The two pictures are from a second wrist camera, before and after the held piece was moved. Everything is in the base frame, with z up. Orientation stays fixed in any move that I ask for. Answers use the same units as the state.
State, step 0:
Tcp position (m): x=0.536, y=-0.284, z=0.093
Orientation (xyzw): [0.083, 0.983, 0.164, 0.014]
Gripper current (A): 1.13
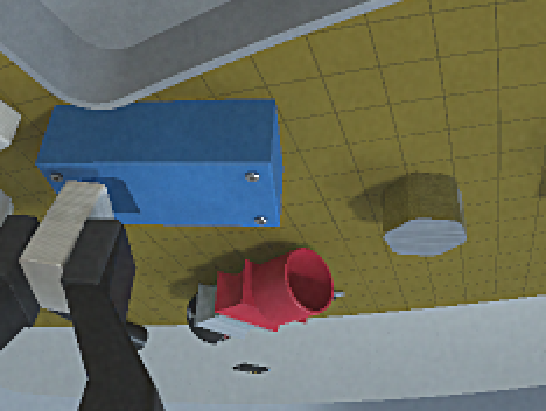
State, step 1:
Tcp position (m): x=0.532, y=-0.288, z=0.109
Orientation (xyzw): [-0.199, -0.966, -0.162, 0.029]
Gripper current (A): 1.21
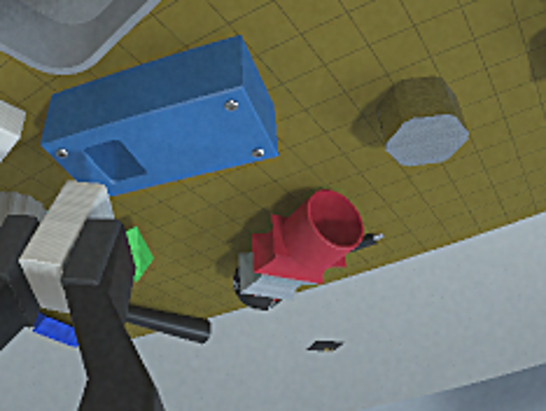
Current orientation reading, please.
[-0.199, -0.966, -0.162, 0.029]

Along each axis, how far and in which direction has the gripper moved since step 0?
x=-0.004, y=-0.004, z=0.016
